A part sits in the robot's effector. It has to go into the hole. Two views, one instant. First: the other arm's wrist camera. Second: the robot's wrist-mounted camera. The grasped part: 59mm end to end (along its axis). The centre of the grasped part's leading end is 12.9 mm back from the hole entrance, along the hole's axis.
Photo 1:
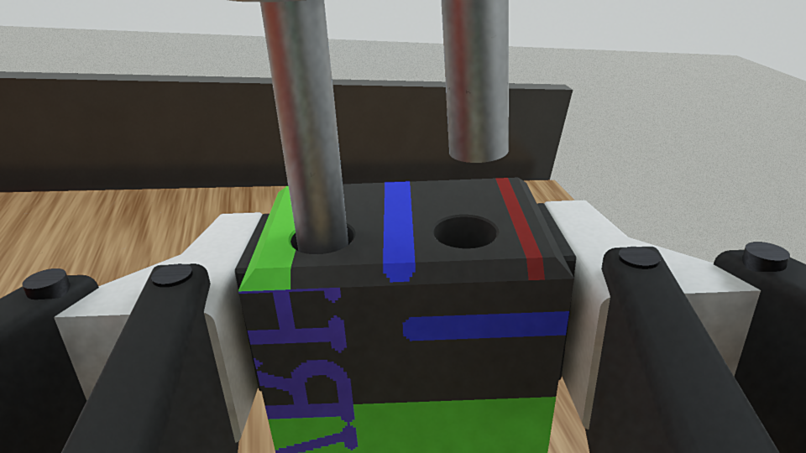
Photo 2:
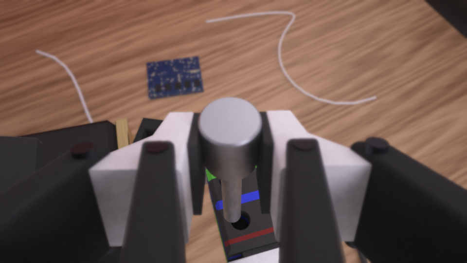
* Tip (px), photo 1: [478, 151]
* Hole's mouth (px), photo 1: [465, 230]
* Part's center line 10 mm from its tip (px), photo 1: [476, 62]
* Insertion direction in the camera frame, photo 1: [0.03, 0.87, 0.50]
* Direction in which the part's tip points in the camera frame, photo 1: [0.09, 0.87, 0.49]
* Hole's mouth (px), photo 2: [240, 220]
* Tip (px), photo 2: [232, 214]
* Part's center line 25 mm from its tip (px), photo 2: [231, 184]
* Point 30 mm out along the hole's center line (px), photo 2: [241, 193]
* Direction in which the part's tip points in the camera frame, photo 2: [0.01, 0.60, 0.80]
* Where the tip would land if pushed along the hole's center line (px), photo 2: [232, 224]
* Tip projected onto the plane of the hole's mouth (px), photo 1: [474, 245]

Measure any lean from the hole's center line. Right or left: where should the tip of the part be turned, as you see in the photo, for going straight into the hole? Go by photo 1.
left

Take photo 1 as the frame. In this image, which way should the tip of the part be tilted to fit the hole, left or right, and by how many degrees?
Left, 3 degrees

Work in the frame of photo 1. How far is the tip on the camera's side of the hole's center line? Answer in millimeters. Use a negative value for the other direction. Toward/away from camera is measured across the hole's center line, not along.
+4

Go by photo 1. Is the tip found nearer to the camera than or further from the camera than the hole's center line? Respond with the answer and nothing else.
Nearer
